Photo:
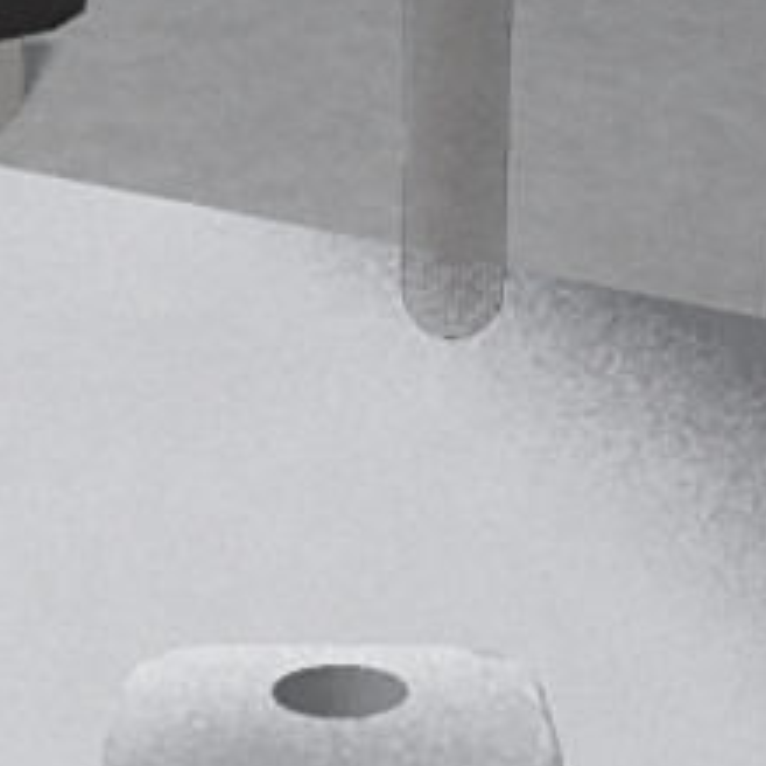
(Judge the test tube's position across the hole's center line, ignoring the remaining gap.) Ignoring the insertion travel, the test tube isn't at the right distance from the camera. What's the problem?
It's too far from the camera.
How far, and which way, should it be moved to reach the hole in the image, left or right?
9 mm left
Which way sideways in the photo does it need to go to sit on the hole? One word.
left
